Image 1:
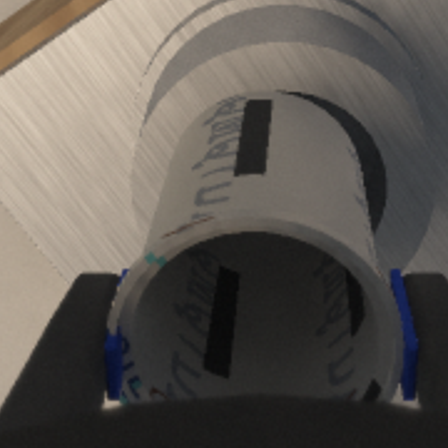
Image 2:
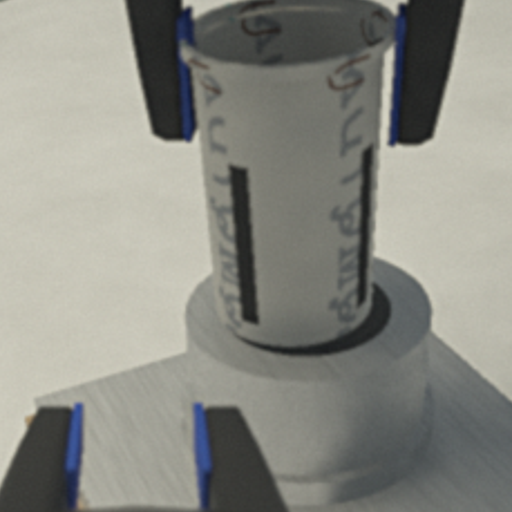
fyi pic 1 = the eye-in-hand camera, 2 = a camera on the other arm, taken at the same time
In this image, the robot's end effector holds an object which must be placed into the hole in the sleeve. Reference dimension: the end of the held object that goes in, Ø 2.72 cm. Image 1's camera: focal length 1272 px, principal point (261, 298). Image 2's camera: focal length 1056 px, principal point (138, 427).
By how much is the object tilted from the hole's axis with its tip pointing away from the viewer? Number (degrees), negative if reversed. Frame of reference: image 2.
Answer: 0

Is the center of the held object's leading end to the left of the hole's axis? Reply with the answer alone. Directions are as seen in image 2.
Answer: yes

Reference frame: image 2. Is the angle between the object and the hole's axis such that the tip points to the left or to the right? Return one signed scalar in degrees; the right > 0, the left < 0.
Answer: 1

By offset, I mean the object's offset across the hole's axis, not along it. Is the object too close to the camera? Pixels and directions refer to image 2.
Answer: No.

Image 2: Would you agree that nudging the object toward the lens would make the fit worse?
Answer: No

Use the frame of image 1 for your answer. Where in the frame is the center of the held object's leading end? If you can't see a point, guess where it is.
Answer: (265, 184)

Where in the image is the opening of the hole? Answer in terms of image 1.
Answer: (283, 191)

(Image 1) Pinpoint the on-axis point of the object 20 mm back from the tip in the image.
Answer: (261, 243)

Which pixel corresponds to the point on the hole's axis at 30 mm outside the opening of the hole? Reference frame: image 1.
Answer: (284, 285)

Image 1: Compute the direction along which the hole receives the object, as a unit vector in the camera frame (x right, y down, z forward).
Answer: [0.01, -0.45, 0.89]

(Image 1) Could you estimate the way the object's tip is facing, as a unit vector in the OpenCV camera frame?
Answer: [0.03, -0.45, 0.89]

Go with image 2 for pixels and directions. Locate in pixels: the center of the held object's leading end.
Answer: (292, 301)

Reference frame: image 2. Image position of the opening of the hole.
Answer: (306, 308)

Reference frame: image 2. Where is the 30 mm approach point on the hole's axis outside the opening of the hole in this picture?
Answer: (307, 148)

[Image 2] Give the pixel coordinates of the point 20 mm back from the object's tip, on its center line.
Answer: (290, 199)

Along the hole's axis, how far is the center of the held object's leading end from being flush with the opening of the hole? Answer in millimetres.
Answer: 0.4 mm

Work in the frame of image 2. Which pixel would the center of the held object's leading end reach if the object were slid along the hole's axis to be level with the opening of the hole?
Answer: (292, 303)

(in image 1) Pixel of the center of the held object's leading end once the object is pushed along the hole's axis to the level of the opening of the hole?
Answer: (265, 183)

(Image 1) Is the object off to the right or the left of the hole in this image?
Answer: The left
